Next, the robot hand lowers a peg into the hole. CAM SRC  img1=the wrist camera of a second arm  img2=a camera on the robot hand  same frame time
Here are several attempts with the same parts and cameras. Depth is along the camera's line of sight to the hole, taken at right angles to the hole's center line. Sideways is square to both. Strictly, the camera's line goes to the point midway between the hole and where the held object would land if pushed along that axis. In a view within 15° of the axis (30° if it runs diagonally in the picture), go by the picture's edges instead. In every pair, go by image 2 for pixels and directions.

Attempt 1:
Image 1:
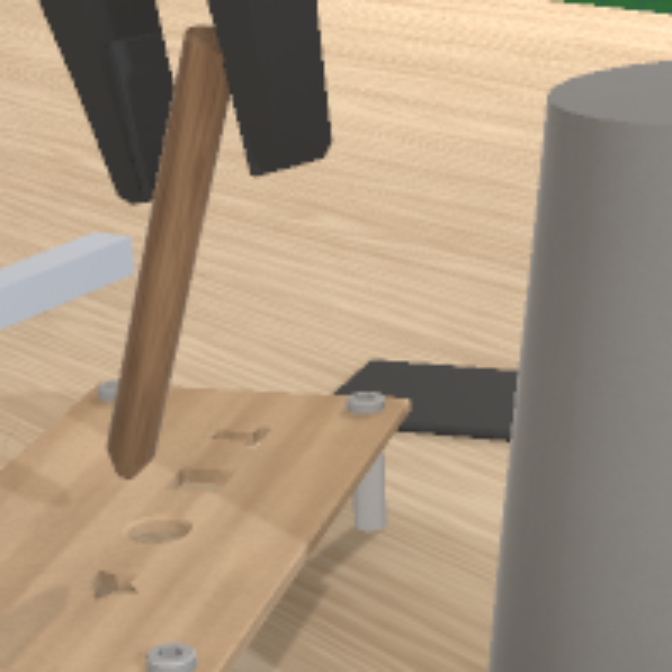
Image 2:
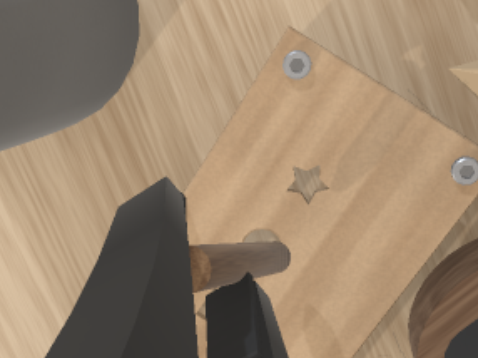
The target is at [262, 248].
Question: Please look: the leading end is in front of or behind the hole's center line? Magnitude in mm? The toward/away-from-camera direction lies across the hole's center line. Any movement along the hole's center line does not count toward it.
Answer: In front, 2 mm

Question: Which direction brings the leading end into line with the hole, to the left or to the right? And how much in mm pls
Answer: Left, 4 mm

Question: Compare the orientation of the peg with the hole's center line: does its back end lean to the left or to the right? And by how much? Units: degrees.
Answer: Left, 11.6 deg

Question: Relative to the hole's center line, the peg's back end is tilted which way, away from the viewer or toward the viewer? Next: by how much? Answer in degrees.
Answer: Toward, 18.0 deg
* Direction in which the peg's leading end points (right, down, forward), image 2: [0.31, 0.05, 0.95]

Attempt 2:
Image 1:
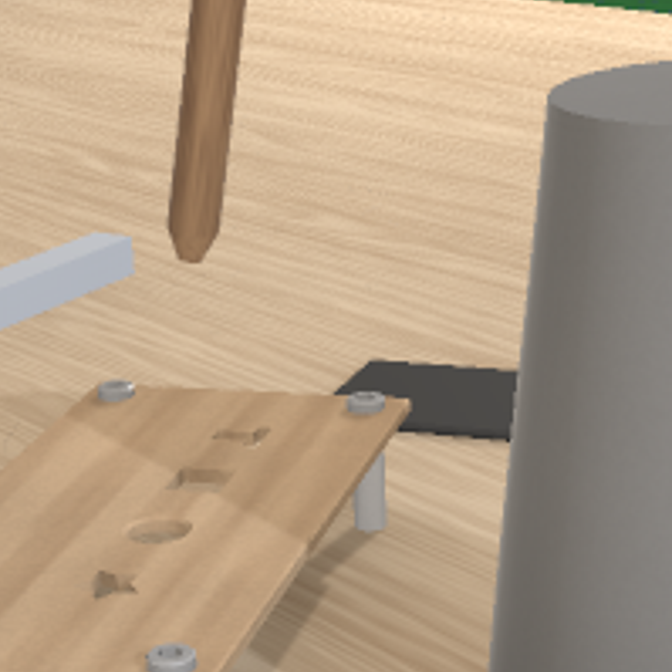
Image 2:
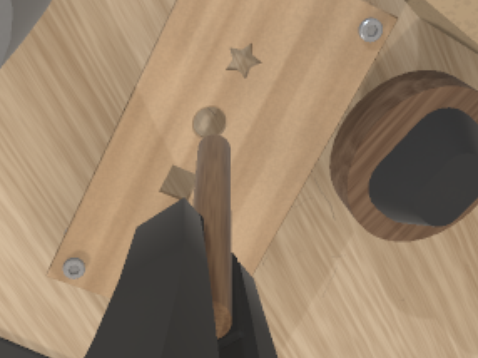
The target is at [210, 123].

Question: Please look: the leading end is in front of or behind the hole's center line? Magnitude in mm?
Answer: In front, 11 mm

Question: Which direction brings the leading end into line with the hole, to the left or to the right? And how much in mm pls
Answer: Right, 1 mm

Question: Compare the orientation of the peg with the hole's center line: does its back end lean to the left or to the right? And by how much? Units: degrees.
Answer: Left, 10.4 deg
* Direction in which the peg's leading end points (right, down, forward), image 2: [0.05, -0.43, 0.90]

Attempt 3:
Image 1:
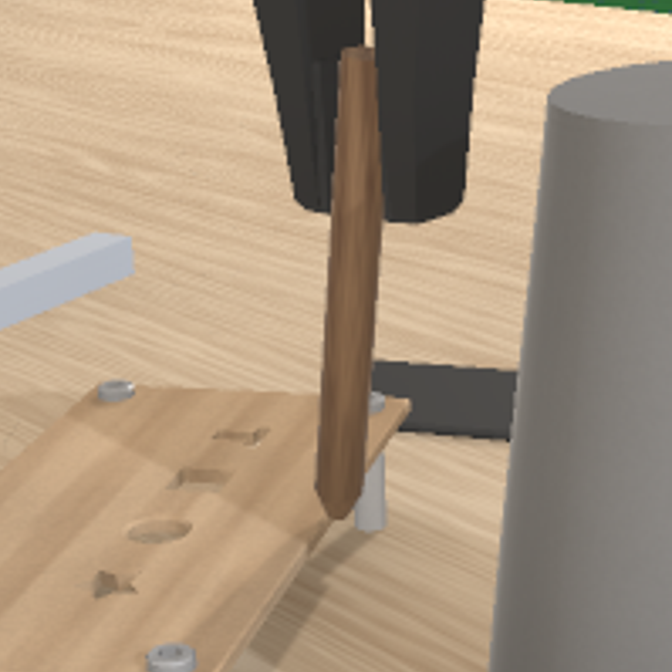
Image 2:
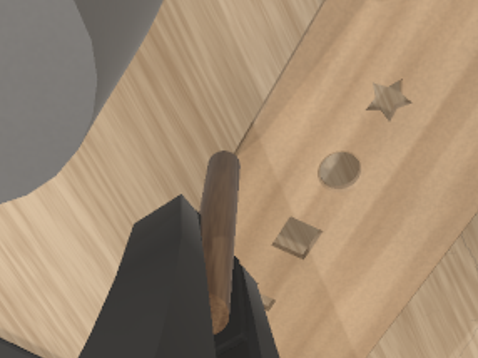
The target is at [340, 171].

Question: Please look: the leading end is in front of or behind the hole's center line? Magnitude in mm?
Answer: In front, 9 mm

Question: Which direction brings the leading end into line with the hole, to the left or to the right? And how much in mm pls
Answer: Right, 22 mm

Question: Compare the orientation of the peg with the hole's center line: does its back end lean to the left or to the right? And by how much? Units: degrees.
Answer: Left, 3.0 deg

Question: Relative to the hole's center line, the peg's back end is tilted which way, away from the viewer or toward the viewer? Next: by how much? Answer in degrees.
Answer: Toward, 7.1 deg
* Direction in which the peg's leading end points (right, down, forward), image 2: [0.09, -0.36, 0.93]

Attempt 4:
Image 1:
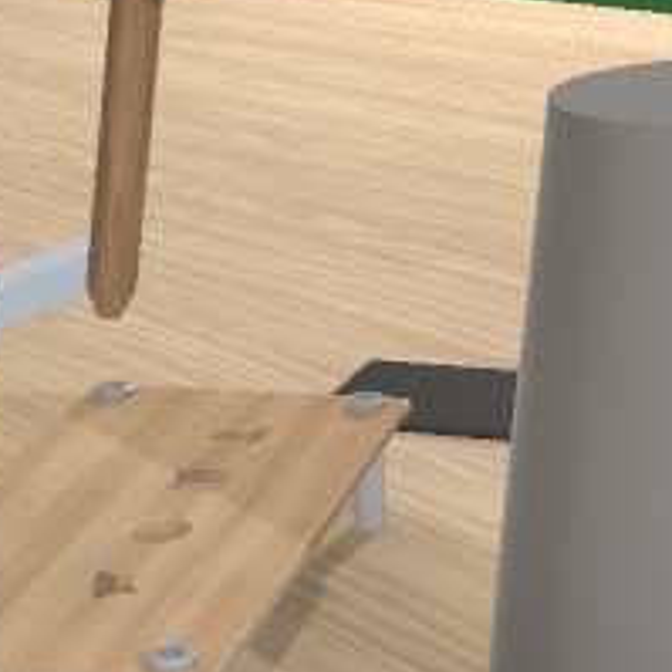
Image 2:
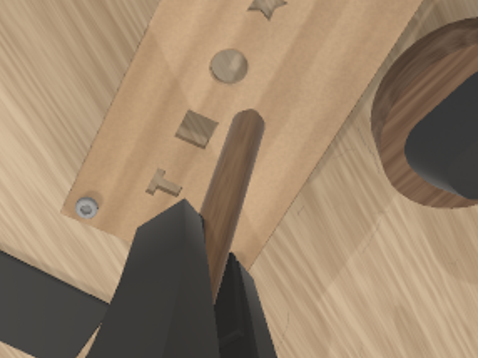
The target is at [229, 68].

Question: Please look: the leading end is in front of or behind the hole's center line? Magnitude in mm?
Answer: In front, 3 mm

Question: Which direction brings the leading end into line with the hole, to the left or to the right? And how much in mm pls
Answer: Left, 4 mm

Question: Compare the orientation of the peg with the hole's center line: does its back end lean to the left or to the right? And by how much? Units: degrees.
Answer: Left, 10.2 deg

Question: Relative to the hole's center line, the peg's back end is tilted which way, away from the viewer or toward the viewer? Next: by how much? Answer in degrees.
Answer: Away, 3.0 deg
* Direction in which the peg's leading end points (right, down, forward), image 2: [0.22, -0.55, 0.80]
